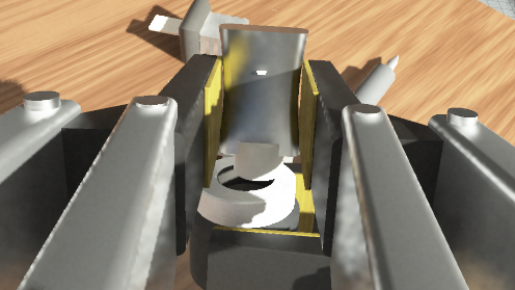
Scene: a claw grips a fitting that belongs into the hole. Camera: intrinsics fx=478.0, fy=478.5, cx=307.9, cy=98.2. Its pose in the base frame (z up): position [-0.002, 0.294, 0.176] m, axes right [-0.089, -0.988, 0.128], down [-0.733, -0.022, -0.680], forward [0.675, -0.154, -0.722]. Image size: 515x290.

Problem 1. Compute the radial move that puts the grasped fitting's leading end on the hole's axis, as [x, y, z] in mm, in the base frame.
[2.4, 2.8, -1.3]

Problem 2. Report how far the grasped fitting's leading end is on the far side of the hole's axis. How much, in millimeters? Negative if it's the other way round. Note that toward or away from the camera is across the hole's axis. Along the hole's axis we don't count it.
-3

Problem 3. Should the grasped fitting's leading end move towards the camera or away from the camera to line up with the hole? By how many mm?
3 mm away

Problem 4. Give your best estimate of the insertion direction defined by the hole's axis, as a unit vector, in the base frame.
[-0.48, 0.00, -0.88]

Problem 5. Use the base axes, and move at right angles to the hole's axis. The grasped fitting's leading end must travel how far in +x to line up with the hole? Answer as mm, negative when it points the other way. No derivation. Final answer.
2

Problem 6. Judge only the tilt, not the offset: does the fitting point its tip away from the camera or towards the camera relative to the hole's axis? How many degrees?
0°

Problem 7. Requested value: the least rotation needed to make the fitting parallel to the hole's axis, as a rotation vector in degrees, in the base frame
[0, 0, 0]

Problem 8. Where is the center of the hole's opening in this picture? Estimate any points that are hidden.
(246, 176)

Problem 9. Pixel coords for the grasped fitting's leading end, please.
(258, 169)

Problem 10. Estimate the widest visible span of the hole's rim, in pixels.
55

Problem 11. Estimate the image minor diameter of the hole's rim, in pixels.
26

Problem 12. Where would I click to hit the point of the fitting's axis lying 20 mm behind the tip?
(261, 92)

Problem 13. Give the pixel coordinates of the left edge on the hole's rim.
(218, 176)

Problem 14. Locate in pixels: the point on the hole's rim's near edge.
(245, 190)

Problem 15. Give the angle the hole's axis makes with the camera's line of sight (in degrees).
62

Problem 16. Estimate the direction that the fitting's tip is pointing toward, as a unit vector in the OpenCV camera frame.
[-0.07, 0.95, 0.31]

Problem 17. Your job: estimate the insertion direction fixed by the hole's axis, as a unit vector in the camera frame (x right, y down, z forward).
[-0.07, 0.95, 0.31]

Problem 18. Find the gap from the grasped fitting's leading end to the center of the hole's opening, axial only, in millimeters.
3

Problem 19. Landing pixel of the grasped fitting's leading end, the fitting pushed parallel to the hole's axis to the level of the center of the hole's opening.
(257, 181)
